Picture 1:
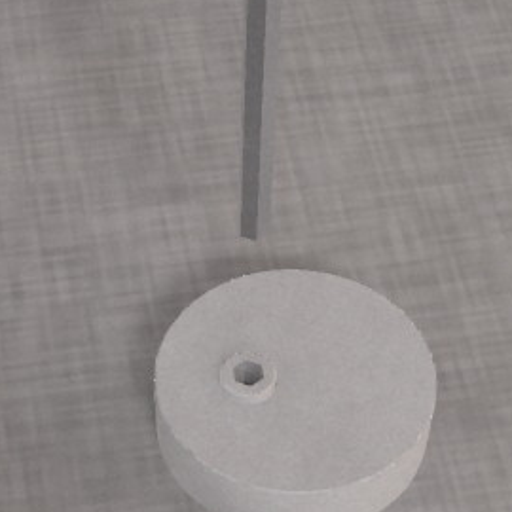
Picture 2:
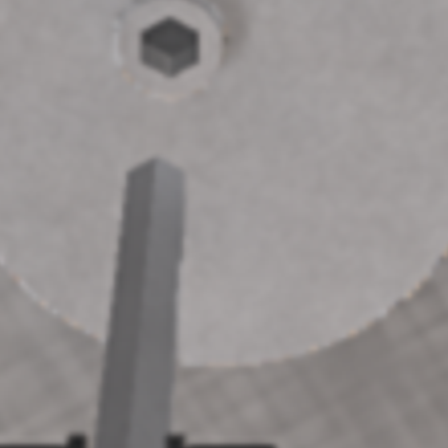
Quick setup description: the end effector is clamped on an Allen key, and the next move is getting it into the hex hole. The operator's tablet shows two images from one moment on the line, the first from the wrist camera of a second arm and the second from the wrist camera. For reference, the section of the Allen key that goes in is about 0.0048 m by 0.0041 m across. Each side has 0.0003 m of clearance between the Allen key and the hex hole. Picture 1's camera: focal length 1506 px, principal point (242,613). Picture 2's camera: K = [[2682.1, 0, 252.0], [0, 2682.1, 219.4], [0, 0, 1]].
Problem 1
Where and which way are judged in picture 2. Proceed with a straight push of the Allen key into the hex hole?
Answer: Yes. It's lined up and straight, so push it straight in.
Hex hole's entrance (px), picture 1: (248,373)
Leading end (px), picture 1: (253,230)
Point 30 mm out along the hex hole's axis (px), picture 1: (253,240)
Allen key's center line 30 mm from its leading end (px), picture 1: (260,58)
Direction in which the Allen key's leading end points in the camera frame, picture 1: [-0.02, 0.49, 0.87]
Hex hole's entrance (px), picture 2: (169,47)
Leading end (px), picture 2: (157,185)
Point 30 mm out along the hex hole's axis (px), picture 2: (157,176)
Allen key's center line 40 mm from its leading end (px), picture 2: (133,436)
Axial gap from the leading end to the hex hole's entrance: 32.0 mm
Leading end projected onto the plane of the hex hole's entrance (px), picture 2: (170,46)
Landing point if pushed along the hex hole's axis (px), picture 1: (247,372)
